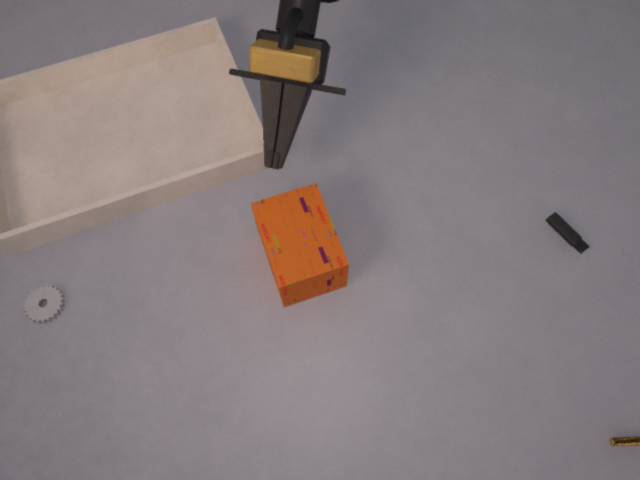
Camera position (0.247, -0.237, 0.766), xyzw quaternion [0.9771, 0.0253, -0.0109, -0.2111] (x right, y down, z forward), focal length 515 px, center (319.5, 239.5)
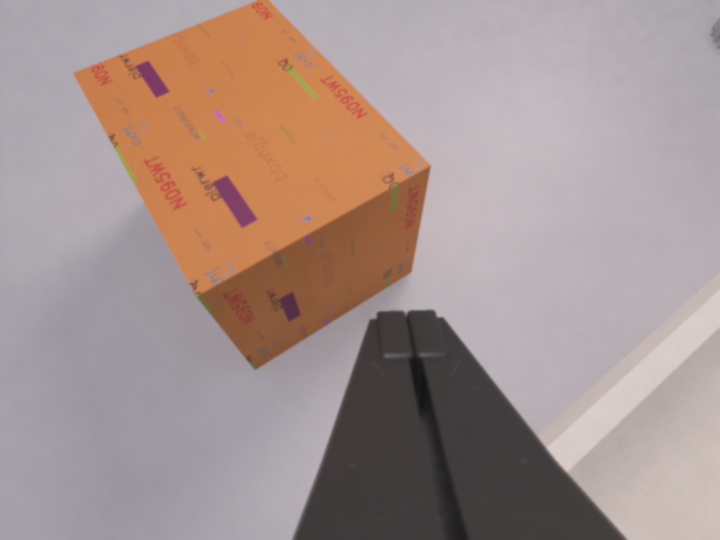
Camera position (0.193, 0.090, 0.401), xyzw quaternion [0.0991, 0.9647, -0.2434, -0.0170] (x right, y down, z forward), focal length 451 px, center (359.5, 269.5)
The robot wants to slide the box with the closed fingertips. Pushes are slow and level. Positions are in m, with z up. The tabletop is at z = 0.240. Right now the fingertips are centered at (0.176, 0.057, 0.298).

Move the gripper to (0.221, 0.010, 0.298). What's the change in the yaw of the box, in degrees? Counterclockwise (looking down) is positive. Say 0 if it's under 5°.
-21

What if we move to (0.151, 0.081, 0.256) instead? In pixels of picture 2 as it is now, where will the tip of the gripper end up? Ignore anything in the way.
(497, 446)

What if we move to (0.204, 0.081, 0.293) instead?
(306, 477)

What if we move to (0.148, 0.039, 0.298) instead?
(495, 257)

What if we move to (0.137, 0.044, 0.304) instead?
(550, 252)
